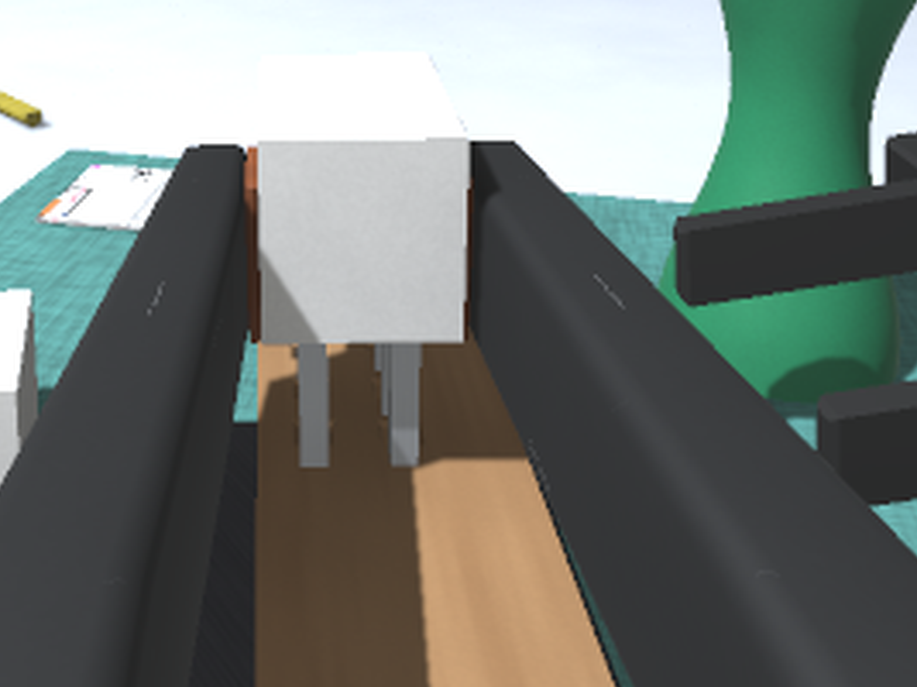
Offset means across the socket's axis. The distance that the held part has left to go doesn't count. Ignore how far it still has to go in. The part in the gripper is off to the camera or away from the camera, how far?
To the camera, 6.7 mm.
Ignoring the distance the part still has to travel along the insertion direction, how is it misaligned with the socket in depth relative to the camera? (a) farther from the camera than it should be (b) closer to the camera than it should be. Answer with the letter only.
b
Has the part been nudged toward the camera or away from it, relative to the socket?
Toward it
